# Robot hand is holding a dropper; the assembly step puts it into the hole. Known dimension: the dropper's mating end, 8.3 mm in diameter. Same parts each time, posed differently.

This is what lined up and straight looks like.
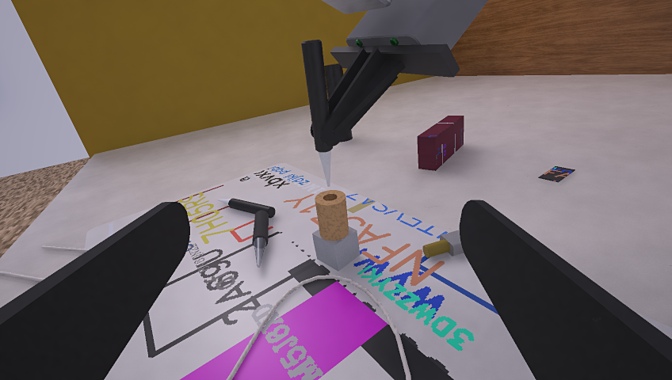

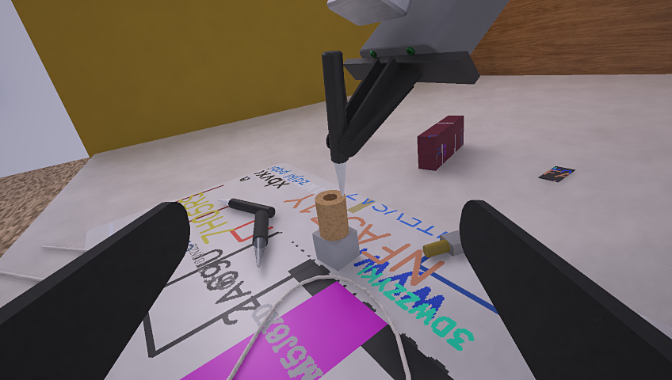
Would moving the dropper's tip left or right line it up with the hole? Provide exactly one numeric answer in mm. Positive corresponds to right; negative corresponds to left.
-8.2
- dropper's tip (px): [342, 195]
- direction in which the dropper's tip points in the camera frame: [0.07, 0.87, 0.49]

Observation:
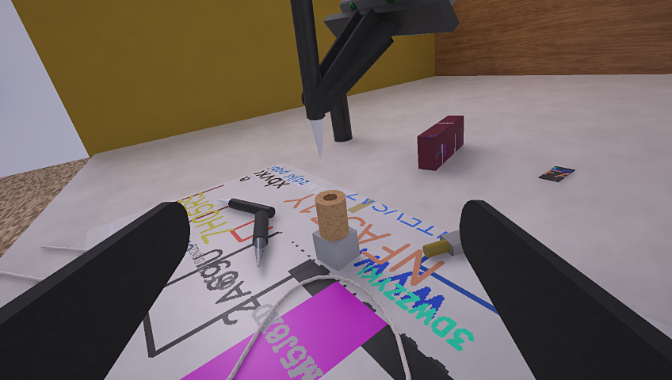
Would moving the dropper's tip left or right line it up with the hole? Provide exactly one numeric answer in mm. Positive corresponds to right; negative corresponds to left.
+2.5
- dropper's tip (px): [321, 158]
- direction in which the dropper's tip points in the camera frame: [0.09, 0.89, 0.45]

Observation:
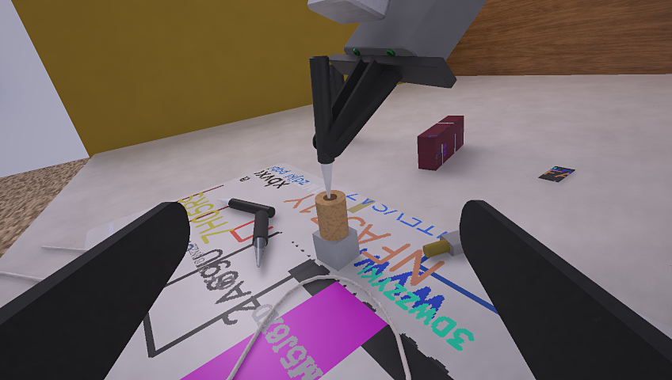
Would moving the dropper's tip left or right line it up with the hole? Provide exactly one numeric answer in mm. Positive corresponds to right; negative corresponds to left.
+0.8
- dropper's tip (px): [328, 197]
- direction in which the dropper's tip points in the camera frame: [0.05, 0.91, 0.40]

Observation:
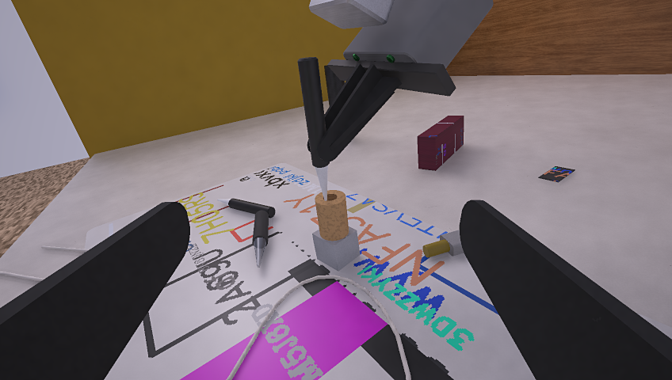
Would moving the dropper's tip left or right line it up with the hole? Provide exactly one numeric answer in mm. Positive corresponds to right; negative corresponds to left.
+3.1
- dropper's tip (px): [325, 200]
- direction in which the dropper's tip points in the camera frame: [0.09, 0.89, 0.45]

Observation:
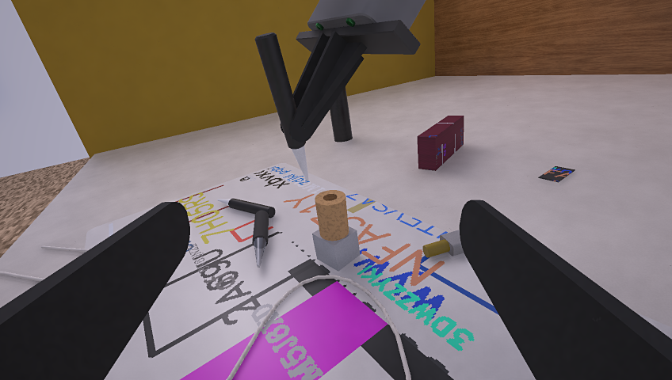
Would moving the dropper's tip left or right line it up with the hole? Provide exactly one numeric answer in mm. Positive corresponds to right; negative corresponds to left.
+13.0
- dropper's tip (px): [307, 180]
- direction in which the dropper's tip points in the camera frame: [0.19, 0.82, 0.55]

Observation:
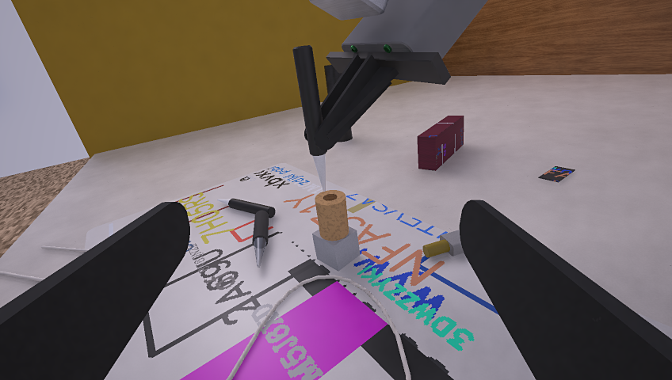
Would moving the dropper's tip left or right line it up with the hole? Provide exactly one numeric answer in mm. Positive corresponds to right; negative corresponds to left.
+3.2
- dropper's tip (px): [324, 190]
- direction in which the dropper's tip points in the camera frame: [0.12, 0.92, 0.37]

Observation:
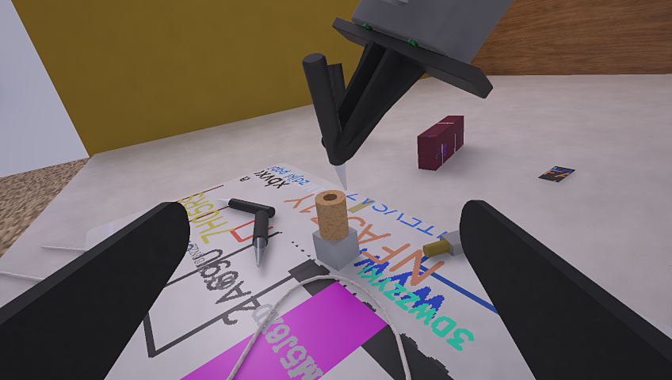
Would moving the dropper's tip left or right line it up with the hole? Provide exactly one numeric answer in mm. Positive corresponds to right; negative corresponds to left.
-10.6
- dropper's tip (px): [345, 189]
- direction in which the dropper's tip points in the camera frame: [0.18, 0.68, 0.71]
